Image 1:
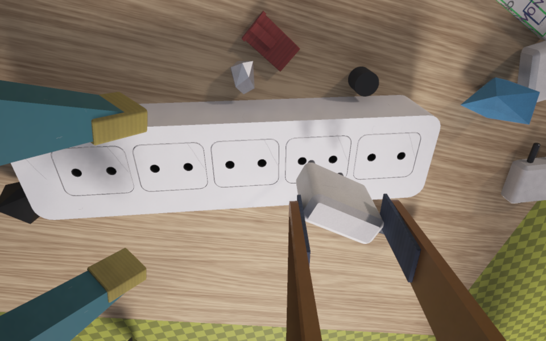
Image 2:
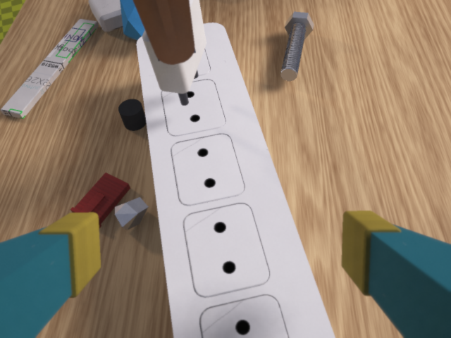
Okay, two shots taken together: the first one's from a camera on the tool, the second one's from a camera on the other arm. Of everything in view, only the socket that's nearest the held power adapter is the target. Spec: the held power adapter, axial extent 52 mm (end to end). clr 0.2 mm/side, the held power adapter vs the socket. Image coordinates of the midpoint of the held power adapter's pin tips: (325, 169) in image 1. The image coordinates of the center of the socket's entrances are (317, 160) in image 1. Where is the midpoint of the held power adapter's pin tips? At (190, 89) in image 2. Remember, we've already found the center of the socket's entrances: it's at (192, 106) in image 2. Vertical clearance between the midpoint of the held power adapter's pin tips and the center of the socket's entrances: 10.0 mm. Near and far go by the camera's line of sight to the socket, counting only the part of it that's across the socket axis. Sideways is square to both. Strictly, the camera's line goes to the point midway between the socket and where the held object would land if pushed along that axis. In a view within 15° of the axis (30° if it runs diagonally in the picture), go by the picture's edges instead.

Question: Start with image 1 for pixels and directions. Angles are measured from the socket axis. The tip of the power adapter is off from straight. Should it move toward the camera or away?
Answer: toward
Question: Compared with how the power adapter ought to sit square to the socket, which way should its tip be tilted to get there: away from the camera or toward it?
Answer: Toward it
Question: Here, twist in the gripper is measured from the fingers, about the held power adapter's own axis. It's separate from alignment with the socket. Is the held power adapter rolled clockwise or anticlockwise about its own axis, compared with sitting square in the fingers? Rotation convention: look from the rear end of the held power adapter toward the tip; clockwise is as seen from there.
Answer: Clockwise
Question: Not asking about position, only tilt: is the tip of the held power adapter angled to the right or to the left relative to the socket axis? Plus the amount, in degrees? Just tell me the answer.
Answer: 3 deg right
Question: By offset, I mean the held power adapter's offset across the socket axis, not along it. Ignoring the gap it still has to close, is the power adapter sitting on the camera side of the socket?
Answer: No
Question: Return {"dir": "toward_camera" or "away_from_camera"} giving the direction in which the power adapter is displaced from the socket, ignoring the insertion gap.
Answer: {"dir": "away_from_camera"}
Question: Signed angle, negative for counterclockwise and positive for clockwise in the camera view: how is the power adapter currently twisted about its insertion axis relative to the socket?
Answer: 26°
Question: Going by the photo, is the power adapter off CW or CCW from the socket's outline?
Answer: It's off 26° CW.
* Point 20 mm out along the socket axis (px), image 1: (325, 177)
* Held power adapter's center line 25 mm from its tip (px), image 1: (333, 191)
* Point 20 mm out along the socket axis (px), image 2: (187, 78)
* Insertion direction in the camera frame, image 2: [0.06, 0.58, 0.81]
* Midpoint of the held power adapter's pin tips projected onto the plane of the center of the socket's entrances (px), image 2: (192, 102)
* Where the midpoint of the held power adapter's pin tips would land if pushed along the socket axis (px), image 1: (321, 160)
